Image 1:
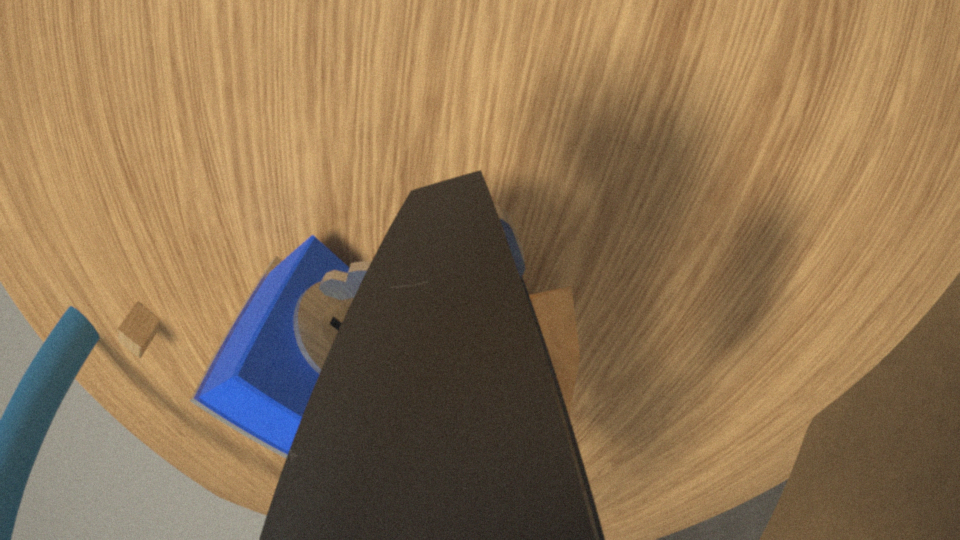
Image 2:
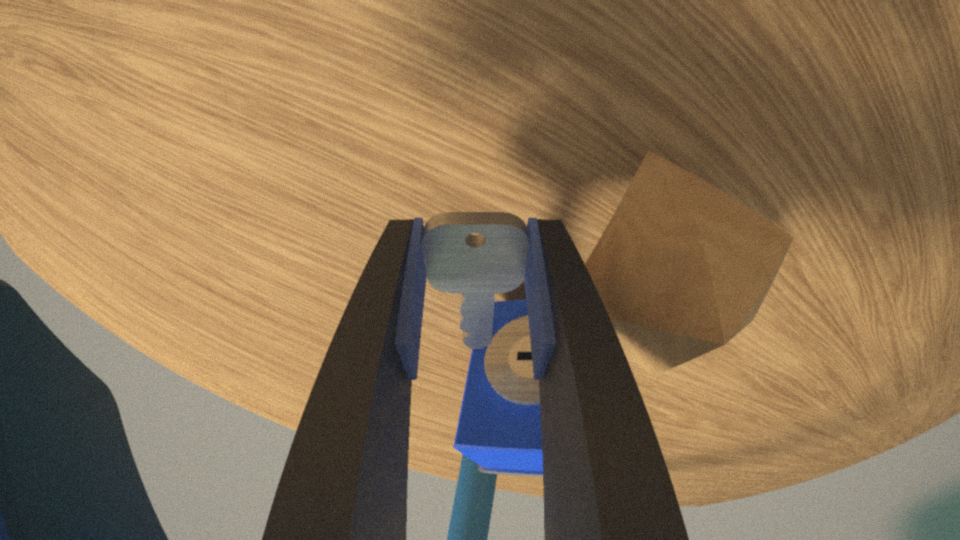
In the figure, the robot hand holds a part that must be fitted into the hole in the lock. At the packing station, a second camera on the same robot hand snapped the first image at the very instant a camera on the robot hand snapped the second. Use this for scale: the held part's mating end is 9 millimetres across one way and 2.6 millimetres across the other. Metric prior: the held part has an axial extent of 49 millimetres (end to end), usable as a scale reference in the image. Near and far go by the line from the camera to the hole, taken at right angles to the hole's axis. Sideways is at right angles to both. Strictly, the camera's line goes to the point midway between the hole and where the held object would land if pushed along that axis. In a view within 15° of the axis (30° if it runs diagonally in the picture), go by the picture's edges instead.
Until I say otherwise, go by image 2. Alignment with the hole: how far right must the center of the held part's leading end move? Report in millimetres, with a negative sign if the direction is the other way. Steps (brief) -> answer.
Tip at [475, 345], hole at [532, 355]
Gap along the axis ≈ 10.5 mm
Pushed straight in, it lands at [485, 361]
Its miss has a component of 44.1 px left
Scale that way ≈ 3.23 px/mm
Offset = 44.1 / 3.23 = 13.7 mm
So: 13.7
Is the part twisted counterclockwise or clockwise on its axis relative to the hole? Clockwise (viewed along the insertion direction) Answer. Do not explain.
Counterclockwise
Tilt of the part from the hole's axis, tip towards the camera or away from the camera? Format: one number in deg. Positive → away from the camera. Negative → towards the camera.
8
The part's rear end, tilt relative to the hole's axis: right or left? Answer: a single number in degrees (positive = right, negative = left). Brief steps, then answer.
Tip at [475, 345]
30 mm back along its center line: [475, 280]
If it were straight, that would be at [436, 281]
The difference has a component of 35.2 px right
At about 4.34 px/mm, that's 35.2 / 4.34 = 8.1 mm
Its rear end leans asin(8.1 / 30) = 16° that way, so its tip points left
So: 16
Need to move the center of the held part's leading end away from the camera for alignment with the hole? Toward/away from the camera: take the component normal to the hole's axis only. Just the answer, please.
No
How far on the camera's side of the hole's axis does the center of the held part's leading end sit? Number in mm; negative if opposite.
-5.9
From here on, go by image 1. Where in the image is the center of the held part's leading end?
[323, 287]
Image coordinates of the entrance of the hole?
[343, 329]
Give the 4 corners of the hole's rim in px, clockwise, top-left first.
[332, 315], [357, 334], [354, 343], [329, 324]
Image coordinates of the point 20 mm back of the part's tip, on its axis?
[391, 271]
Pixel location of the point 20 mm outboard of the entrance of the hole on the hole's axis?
[390, 304]
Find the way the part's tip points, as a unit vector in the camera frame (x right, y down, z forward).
[-0.95, 0.21, 0.24]
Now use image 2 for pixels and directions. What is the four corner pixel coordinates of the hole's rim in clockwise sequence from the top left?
[517, 351], [547, 350], [547, 360], [516, 360]
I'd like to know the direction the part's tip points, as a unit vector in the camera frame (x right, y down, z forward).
[0.00, 0.65, 0.76]
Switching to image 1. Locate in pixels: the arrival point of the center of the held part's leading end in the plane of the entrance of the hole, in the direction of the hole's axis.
[301, 302]
